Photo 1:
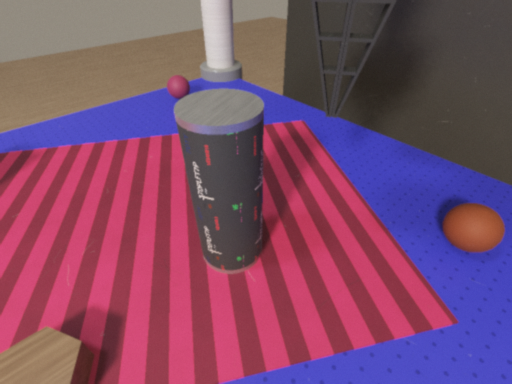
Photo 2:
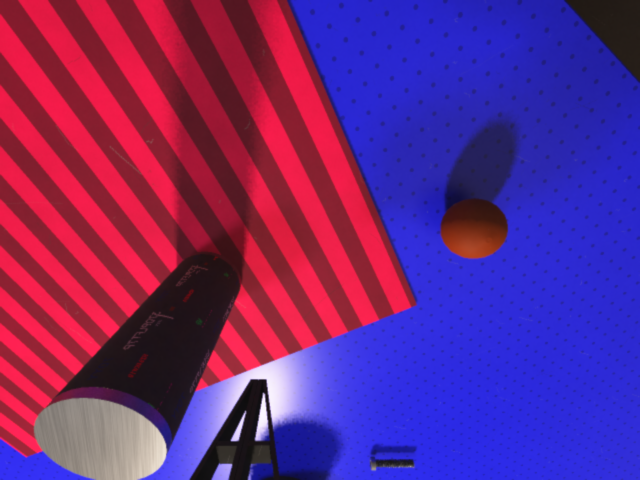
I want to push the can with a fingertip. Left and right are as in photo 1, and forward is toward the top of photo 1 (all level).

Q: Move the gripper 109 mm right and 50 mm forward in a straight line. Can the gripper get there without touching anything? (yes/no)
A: yes
